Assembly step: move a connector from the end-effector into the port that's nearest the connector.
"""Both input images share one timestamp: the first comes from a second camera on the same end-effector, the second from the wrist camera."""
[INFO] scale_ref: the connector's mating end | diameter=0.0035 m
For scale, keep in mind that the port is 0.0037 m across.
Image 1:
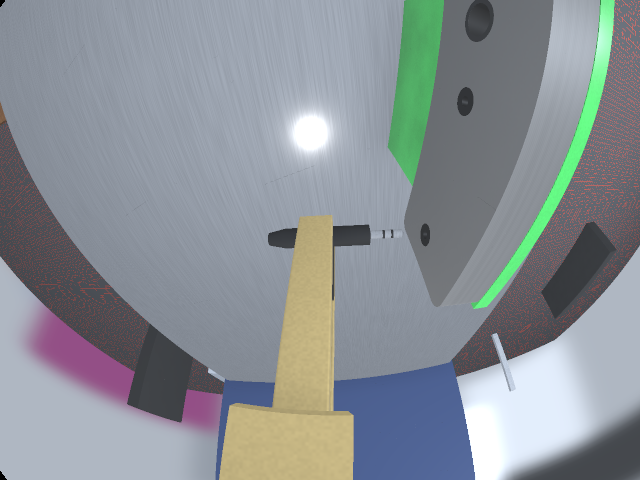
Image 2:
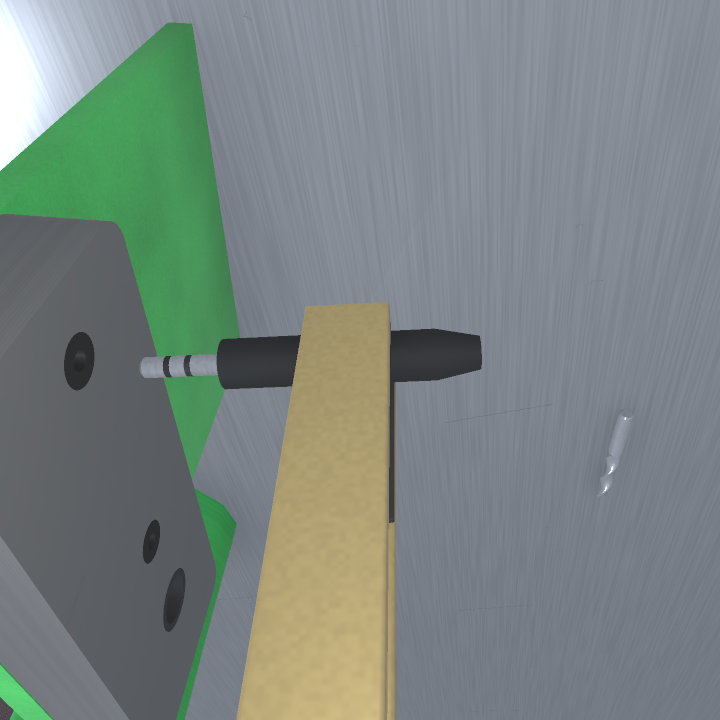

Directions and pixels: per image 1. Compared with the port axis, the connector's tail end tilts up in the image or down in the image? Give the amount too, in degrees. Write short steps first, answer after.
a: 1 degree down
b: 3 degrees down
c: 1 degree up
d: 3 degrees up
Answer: Leading end at [402, 233]
50 mm back along its center line: [282, 238]
If it were straight, that would be at [279, 233]
The difference has a component of 5.5 px down in the image
At about 2.47 px/mm, that's 5.5 / 2.47 = 2.2 mm
Its tail end leans asin(2.2 / 50) = 3° that way, so its leading end points up in the image
Answer: b
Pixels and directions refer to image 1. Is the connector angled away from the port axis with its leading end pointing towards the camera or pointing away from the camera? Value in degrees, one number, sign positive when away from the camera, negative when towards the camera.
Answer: -7
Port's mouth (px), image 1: [425, 234]
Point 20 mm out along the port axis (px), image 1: [380, 234]
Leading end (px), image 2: [142, 367]
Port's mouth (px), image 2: [79, 361]
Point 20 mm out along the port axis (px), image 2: [197, 371]
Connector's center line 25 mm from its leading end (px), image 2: [290, 361]
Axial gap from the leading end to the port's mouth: 10.5 mm
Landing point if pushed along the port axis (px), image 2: [81, 362]
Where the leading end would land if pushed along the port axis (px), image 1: [425, 233]
